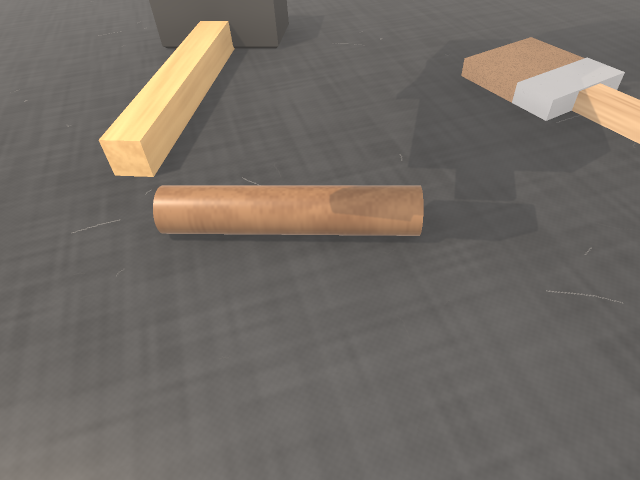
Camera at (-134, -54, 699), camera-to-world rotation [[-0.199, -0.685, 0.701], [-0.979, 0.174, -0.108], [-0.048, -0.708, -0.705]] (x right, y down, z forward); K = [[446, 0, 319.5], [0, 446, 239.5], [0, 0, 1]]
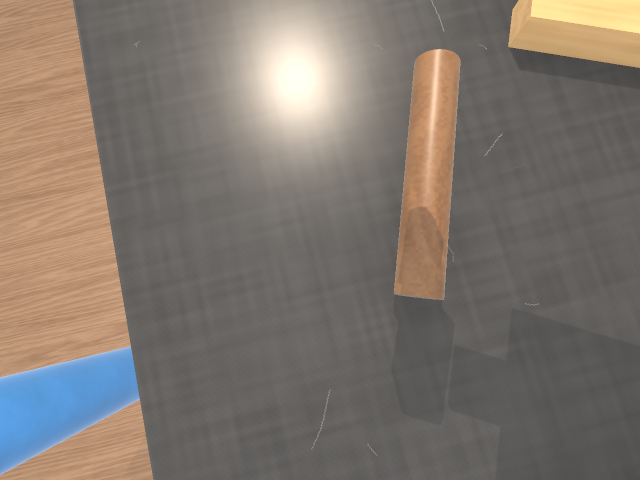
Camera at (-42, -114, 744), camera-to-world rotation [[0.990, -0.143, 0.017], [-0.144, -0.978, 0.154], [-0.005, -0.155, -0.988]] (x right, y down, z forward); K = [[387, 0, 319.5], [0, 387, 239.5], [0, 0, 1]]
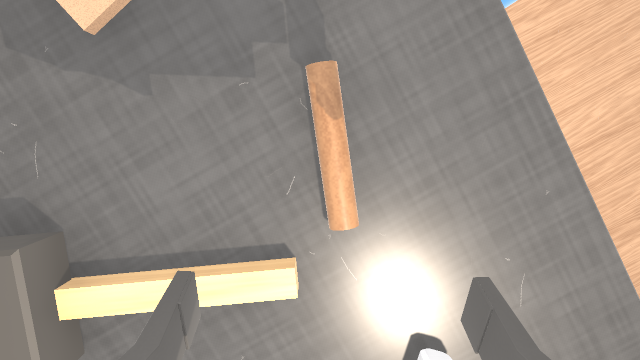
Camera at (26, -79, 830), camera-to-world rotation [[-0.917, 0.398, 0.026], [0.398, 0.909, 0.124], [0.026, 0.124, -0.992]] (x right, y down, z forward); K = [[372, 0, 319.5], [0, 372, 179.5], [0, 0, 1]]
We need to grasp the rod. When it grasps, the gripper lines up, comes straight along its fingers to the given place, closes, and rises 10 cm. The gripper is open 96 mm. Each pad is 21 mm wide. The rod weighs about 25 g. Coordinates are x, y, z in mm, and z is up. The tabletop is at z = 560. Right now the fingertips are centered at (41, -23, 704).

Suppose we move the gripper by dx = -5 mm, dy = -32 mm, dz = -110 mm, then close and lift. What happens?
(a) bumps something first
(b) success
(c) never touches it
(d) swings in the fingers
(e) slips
c
